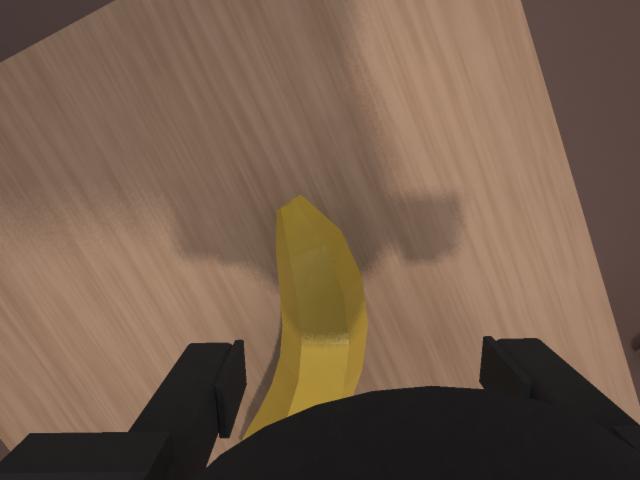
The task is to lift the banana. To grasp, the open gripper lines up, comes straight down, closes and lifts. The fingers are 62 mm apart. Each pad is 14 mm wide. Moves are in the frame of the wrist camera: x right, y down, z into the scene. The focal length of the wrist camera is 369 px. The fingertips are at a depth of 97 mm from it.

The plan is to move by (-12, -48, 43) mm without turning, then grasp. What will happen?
It slips out as the fingers close.

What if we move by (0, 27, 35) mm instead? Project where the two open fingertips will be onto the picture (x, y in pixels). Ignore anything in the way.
(265, 404) and (437, 402)

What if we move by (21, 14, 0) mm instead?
(323, 416) and (558, 413)

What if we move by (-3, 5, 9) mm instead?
(242, 370) and (456, 367)

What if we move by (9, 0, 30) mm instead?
(288, 333) and (467, 330)

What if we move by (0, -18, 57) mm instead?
(272, 273) and (421, 271)

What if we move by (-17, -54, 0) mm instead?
(180, 157) and (415, 153)

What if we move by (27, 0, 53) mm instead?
(337, 319) and (490, 316)
